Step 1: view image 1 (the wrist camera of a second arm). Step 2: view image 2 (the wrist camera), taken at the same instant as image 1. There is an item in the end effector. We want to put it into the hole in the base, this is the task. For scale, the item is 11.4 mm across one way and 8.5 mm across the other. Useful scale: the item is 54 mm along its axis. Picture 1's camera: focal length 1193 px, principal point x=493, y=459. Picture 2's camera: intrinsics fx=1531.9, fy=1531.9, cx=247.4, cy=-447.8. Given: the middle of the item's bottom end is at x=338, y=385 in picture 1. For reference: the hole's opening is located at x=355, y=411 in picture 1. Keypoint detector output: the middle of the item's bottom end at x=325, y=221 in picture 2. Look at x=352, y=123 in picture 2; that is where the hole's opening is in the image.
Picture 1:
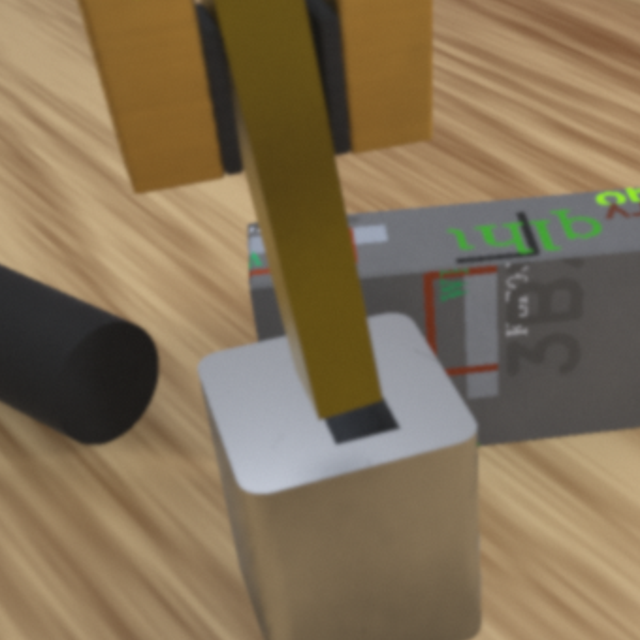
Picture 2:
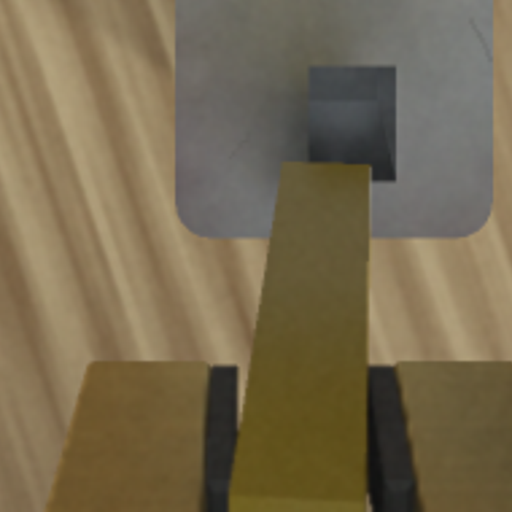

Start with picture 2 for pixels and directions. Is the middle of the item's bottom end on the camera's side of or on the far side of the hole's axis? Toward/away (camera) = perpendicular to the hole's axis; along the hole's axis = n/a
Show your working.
Picture 2: tip at x=325, y=221, hole at x=352, y=123
Picture 1: tip at x=338, y=385, hole at x=355, y=411
Let g be the gap along the axis, d the offset away from picture 2's camera, and s the offset to the right in picture 2
s ≈ -4.1 mm
In picture 2 it looks 8.4 mm out along the axis: 0.35 g + 0.93 d + 0.03 s = 8.4
In picture 1 it looks 3.6 mm out along the axis: 0.79 g - 0.57 d + 0.23 s = 3.6
Solving: g = 9.7 mm, d = 5.5 mm
Answer: Far side
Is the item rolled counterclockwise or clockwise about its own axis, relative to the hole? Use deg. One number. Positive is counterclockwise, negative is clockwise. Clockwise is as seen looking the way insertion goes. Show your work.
Across its tip, its midline runs from x=282, y=220 to x=369, y=223
Matched to the hole, that would run from x=282, y=220 to x=369, y=223
So it's rolled about 0°
Answer: 0
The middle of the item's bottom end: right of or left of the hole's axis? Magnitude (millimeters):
Left, 4.1 mm
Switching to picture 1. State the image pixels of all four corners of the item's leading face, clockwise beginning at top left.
x=295, y=370, x=357, y=351, x=383, y=399, x=318, y=420
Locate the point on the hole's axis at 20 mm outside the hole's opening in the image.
x=342, y=288
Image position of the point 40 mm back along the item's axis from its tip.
x=271, y=91
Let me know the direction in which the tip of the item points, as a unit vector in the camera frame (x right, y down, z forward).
[0.09, 0.74, 0.67]
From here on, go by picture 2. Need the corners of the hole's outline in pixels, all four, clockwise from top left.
x=308, y=65, x=396, y=65, x=396, y=181, x=308, y=181
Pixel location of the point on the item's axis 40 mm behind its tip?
x=306, y=460
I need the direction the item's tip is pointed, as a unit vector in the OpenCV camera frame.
[0.08, 0.01, 1.00]
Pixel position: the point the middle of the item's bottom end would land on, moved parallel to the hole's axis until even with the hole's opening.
x=321, y=181
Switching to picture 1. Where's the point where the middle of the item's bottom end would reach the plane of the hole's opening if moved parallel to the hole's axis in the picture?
x=345, y=442
